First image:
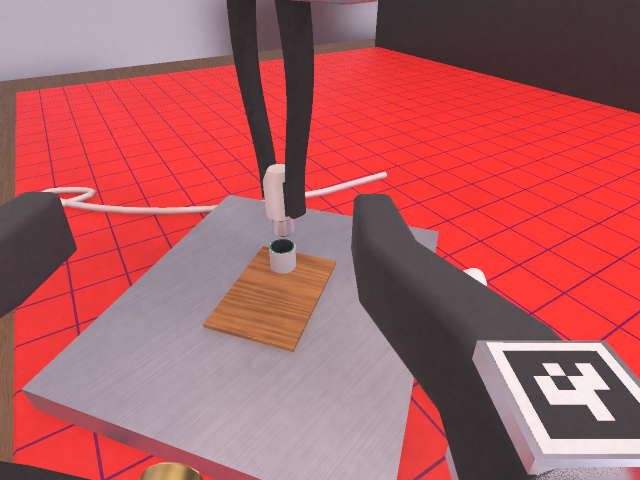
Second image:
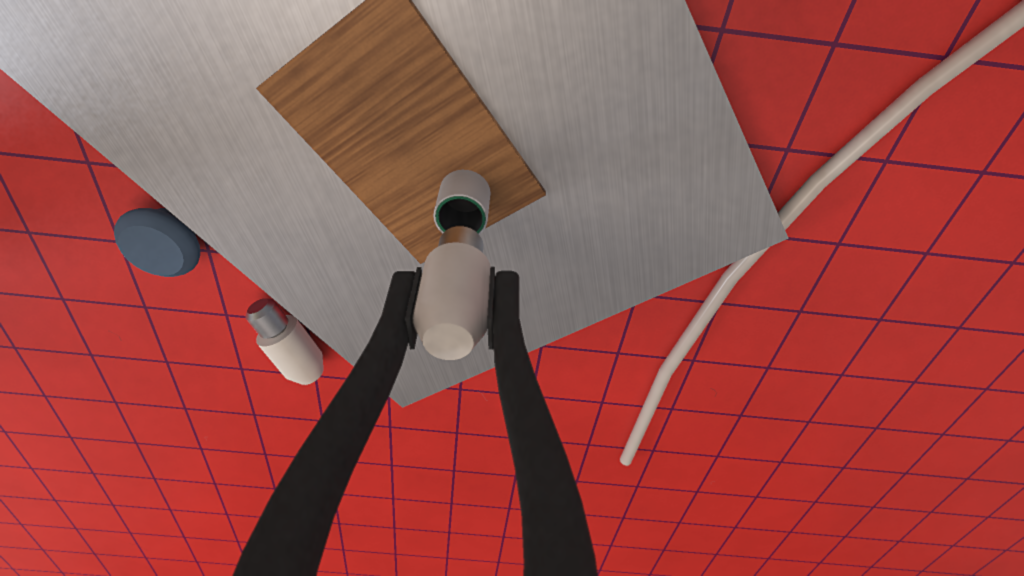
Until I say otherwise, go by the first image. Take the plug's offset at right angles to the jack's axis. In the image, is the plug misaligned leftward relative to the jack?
No

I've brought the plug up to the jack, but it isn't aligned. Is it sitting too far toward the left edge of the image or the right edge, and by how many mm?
The right edge, 1.8 mm

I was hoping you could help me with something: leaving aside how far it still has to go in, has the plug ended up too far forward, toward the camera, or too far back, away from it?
back

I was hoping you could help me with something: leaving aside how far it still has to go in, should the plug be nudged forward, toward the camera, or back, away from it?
forward

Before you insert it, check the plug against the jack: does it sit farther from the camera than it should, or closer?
Farther
